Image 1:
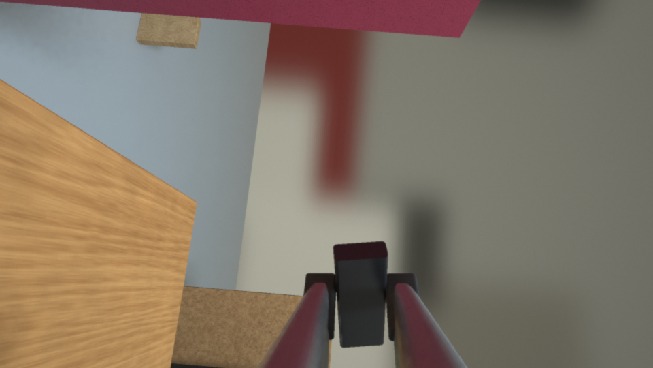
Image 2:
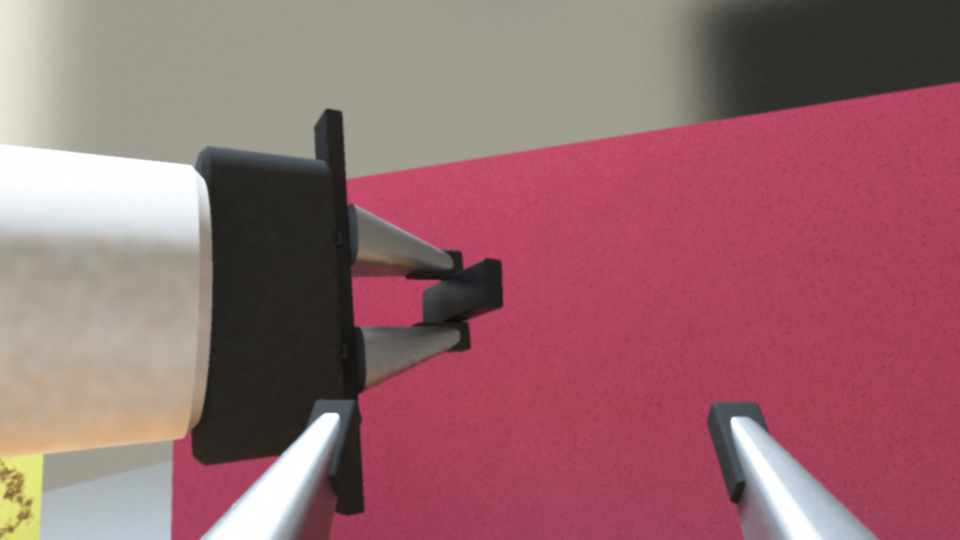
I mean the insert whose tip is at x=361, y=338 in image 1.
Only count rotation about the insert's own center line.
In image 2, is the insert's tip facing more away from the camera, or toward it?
Toward
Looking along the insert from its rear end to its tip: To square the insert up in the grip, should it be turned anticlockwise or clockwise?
Clockwise
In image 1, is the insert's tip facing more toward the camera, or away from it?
Away
